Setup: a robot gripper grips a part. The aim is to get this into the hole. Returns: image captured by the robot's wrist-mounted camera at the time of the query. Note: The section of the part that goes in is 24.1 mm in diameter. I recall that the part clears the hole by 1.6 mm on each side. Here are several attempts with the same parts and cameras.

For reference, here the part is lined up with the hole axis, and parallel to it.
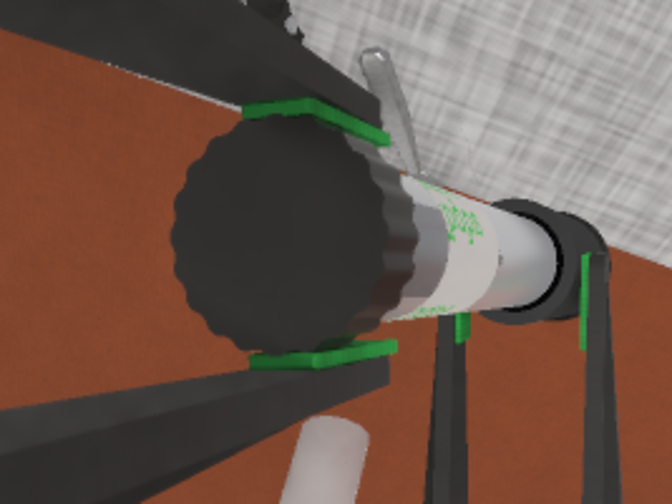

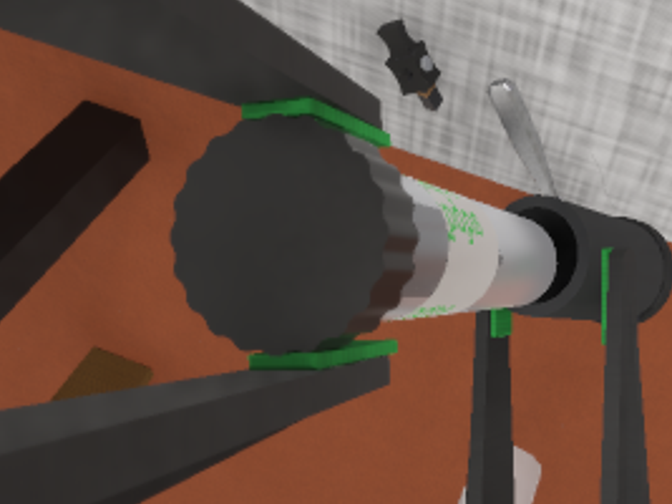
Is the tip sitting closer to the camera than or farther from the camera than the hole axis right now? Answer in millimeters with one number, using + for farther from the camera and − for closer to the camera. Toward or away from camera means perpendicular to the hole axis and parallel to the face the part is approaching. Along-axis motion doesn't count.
0
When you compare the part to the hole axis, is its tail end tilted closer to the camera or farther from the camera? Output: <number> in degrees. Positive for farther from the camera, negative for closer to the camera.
-17
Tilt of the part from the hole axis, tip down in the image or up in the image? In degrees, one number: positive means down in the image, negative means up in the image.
-1
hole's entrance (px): [533, 255]
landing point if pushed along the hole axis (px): [531, 264]
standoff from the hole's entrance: 10 mm

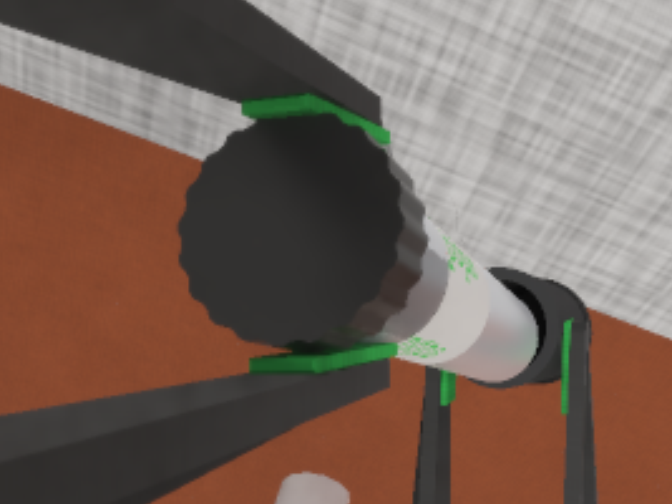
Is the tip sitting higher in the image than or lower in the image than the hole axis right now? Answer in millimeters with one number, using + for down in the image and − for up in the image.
3
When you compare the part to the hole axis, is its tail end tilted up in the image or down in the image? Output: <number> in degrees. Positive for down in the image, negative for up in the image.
-6
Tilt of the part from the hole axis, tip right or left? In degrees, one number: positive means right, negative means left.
-2
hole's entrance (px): [498, 327]
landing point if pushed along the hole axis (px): [503, 337]
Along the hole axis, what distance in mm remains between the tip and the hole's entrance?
Hard to tell from nearly end-on: about 3 to 27 mm. A side view would settle it.

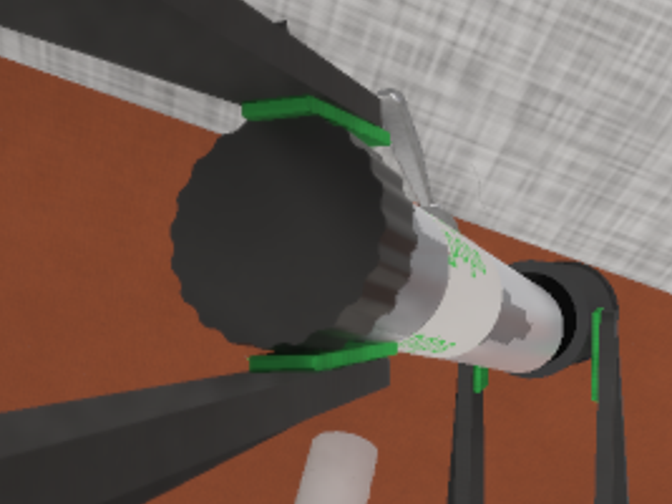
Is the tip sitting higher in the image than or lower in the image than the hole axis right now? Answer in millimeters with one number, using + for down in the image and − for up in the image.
1
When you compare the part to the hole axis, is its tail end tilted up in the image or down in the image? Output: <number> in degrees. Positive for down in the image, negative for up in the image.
-9
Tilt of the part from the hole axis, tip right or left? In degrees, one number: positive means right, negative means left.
1
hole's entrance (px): [529, 319]
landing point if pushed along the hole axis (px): [533, 324]
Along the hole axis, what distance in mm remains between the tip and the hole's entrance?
Hard to tell from nearly end-on: about 10 to 35 mm. A side view would settle it.

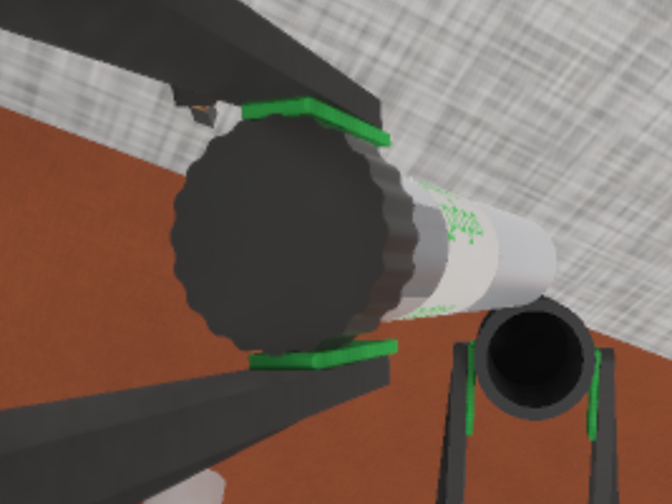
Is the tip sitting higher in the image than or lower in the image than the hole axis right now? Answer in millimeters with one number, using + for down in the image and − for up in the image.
-27
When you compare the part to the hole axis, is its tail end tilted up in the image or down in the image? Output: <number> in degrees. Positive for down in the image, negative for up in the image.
1
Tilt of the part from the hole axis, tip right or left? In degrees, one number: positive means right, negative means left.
14
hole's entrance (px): [534, 359]
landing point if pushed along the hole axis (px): [513, 263]
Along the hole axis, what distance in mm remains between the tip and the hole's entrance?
Hard to tell from nearly end-on: about 2 to 27 mm. A side view would settle it.

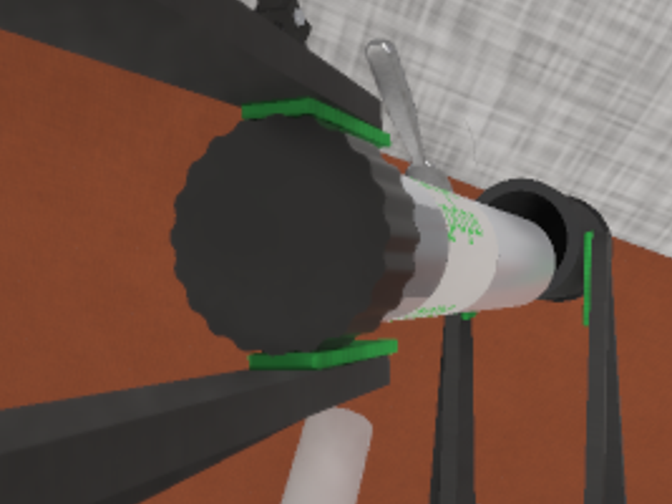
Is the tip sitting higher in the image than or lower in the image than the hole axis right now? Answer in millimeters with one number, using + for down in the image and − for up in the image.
7
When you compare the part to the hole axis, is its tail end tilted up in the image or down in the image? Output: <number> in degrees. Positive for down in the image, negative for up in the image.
0
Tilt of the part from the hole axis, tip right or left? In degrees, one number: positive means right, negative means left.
0
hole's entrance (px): [519, 239]
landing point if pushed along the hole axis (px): [518, 262]
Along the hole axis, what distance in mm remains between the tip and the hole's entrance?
Hard to tell from nearly end-on: about 0 to 24 mm. A side view would settle it.

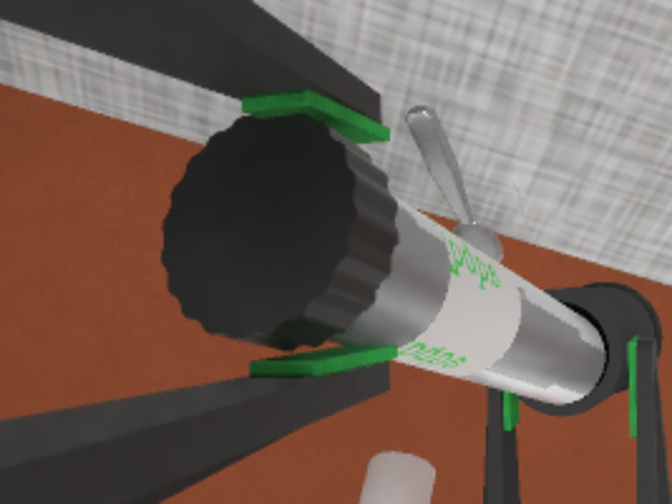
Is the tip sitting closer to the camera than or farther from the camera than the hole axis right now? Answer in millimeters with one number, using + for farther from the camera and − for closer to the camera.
-1
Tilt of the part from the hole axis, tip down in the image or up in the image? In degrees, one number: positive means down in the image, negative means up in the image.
13
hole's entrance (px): [558, 352]
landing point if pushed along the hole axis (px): [565, 356]
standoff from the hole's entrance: 5 mm

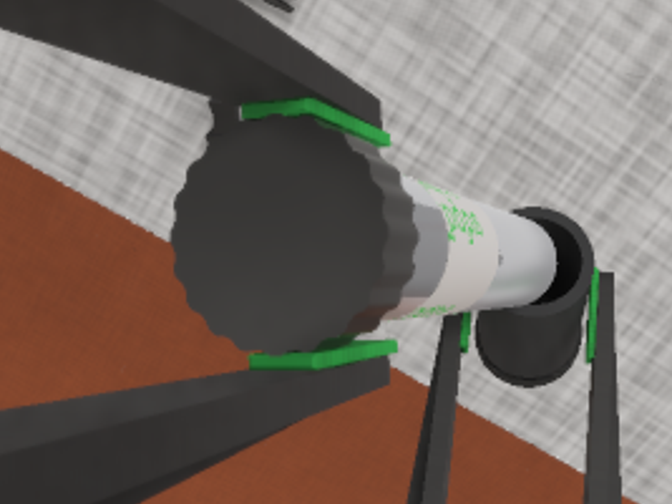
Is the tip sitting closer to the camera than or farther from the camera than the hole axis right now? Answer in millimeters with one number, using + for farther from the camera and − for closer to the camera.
-5
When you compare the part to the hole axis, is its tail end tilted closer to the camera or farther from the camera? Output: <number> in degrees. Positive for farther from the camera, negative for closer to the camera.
-24
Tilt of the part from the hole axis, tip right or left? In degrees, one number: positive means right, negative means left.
13
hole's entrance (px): [534, 260]
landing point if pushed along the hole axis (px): [513, 276]
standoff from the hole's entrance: 10 mm
